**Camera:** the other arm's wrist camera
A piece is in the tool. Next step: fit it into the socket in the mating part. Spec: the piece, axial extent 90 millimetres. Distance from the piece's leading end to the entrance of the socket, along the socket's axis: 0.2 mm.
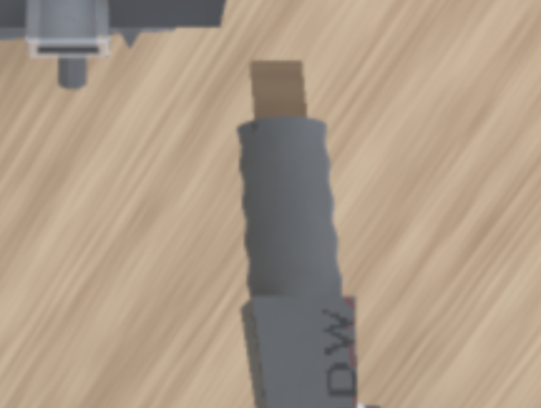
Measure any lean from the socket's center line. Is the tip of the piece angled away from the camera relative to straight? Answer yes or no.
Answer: no
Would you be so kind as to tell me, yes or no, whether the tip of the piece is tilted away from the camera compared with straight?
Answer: No
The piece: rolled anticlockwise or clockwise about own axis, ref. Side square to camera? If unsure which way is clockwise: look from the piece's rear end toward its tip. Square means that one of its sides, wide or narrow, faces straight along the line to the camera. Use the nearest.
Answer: clockwise
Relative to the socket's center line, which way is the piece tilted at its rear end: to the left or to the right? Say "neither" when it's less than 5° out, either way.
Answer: neither
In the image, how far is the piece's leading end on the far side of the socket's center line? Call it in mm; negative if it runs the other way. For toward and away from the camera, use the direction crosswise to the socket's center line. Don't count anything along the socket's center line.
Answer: +5
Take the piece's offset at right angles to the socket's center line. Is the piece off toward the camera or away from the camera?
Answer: away from the camera
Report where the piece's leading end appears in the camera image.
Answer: (275, 61)
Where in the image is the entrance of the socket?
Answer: (67, 50)
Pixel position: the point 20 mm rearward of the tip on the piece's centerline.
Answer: (289, 228)
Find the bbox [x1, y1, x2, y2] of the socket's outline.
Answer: [39, 47, 96, 53]
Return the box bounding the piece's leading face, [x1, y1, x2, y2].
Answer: [249, 60, 302, 62]
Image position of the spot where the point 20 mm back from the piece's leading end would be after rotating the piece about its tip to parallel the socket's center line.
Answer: (293, 224)
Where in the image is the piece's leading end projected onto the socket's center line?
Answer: (67, 52)
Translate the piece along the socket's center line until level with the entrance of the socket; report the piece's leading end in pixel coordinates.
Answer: (275, 60)
